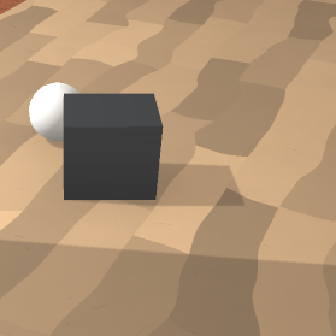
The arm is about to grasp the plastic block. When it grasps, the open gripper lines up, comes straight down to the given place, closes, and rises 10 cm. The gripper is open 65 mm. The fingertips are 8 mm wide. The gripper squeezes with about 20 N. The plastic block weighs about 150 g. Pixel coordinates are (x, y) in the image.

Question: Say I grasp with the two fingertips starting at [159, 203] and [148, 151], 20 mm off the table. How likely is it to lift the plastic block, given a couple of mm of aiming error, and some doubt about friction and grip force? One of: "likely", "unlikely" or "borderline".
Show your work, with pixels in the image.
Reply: Way in: a finger hits the plastic block at [156, 103].
Answer: unlikely
